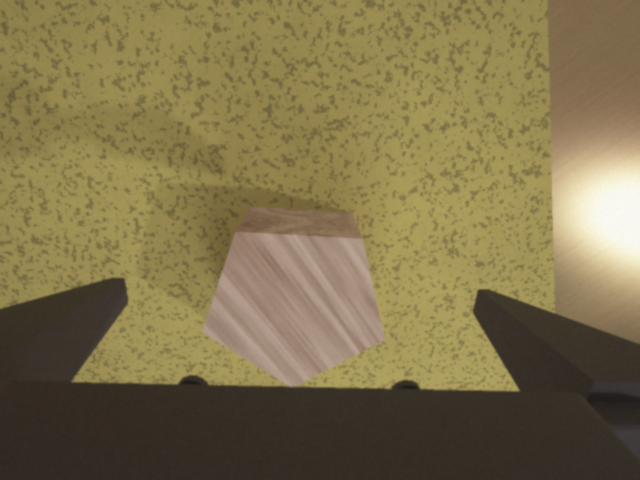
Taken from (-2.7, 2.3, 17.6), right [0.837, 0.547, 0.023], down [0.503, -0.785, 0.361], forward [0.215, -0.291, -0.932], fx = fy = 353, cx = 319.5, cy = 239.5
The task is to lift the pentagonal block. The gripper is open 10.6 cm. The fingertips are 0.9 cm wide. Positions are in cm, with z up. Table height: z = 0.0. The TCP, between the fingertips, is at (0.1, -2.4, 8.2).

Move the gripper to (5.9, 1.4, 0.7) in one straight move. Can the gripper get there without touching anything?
No.
